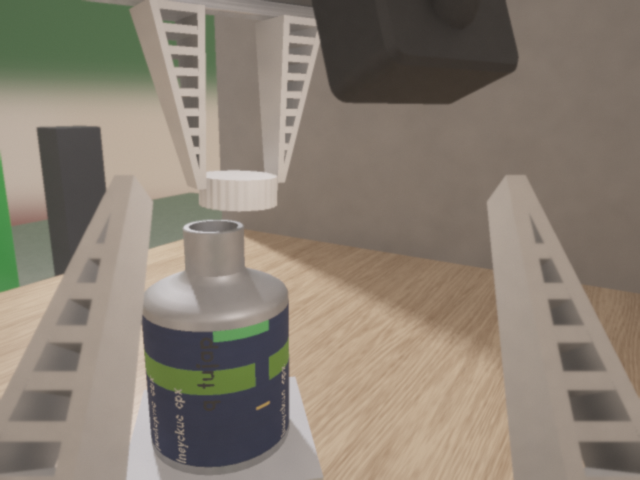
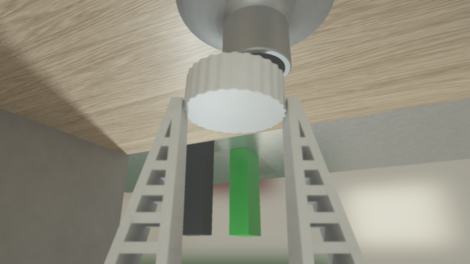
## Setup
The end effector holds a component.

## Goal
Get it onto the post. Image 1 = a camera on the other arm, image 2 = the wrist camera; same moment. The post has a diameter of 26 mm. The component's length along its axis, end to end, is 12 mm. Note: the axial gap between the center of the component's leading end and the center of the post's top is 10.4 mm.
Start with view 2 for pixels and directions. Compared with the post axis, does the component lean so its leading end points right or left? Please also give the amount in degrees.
Right, 2°
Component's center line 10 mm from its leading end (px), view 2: (234, 108)
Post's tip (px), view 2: (256, 70)
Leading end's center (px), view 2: (235, 81)
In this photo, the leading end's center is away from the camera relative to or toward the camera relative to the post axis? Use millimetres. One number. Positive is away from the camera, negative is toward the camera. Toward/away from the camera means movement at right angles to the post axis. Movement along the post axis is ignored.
-9.2
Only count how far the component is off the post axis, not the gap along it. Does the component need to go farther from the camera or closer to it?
Farther from the camera, by 9.2 mm.
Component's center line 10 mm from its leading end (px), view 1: (238, 180)
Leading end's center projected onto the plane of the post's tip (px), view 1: (239, 227)
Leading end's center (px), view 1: (238, 203)
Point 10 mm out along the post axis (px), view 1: (212, 203)
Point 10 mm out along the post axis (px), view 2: (257, 93)
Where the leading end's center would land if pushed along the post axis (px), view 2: (235, 55)
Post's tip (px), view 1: (213, 226)
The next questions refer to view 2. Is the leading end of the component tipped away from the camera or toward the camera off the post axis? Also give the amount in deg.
0°
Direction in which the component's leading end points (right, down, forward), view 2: [0.03, -0.93, 0.37]
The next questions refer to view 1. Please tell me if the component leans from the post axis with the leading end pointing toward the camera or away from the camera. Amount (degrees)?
0°
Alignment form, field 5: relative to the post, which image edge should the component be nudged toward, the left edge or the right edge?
Left edge
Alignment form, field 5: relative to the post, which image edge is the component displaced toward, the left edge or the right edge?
Right edge
